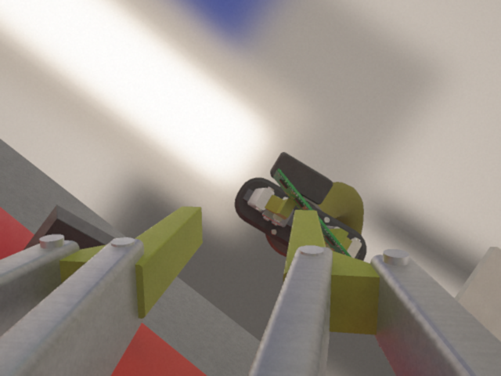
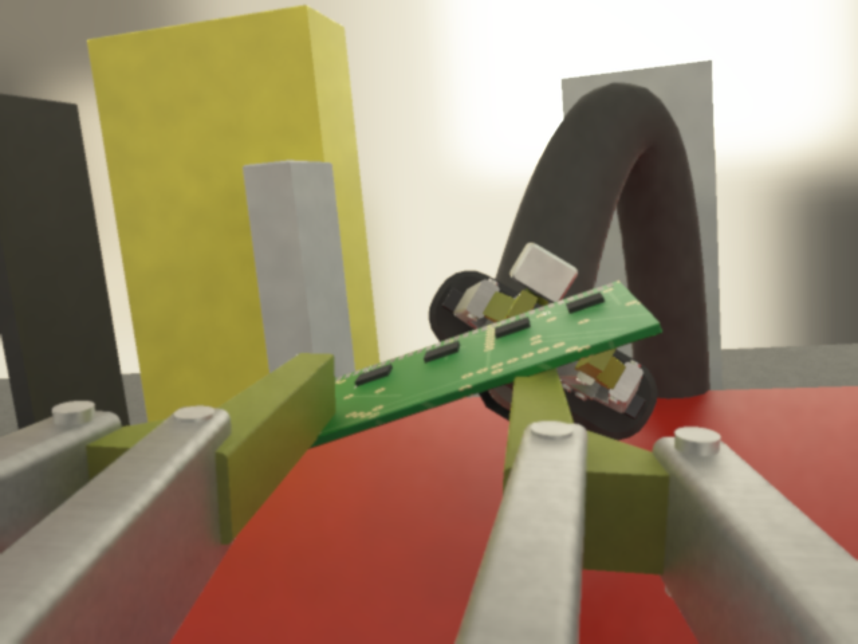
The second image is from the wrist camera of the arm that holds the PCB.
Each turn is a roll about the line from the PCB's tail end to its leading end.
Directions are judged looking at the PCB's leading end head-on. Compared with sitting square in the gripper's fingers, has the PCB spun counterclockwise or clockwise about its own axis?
Clockwise

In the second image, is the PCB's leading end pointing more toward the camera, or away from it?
Away

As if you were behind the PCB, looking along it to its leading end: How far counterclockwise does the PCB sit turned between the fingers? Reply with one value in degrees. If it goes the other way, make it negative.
20
